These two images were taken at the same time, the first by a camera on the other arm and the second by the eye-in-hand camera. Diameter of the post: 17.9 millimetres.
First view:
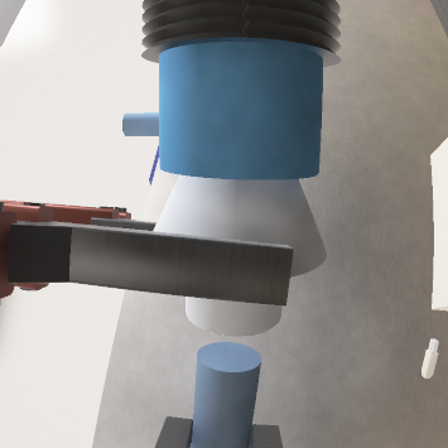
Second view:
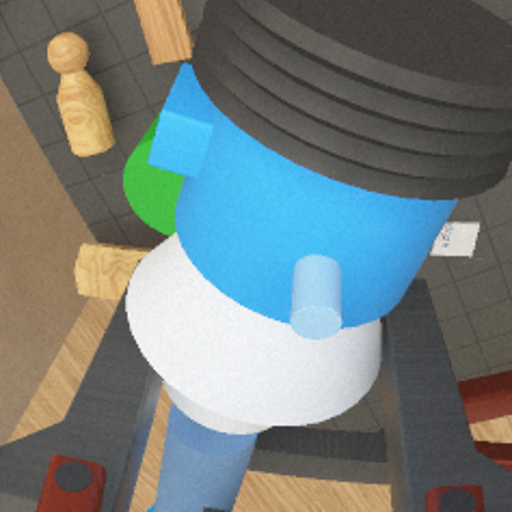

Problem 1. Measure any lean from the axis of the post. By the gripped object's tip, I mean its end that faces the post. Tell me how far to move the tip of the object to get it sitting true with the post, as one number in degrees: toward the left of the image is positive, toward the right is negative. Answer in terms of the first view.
2°
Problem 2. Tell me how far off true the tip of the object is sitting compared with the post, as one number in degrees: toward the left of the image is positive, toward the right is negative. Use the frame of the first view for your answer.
-2°
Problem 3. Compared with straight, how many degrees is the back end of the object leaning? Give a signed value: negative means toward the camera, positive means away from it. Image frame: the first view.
-8°
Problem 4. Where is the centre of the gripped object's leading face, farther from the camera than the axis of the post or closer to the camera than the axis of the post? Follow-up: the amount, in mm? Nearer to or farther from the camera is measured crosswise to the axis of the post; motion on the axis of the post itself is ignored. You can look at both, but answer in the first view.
closer, 1 mm
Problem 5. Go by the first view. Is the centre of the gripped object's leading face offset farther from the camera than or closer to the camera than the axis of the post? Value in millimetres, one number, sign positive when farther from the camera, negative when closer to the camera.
-1
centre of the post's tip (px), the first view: (229, 356)
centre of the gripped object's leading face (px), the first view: (233, 311)
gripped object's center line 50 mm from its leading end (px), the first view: (240, 113)
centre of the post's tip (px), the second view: (214, 419)
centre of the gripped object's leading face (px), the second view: (228, 378)
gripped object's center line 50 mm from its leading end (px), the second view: (324, 171)
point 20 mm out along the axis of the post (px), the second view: (229, 356)
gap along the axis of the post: 14 mm
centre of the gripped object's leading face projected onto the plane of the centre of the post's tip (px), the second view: (219, 419)
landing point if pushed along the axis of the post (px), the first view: (229, 357)
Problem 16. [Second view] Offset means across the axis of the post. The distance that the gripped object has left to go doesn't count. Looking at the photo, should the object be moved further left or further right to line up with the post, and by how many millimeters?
Further left, 1 mm
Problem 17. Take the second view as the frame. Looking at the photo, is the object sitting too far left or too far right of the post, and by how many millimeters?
Too far right, 1 mm
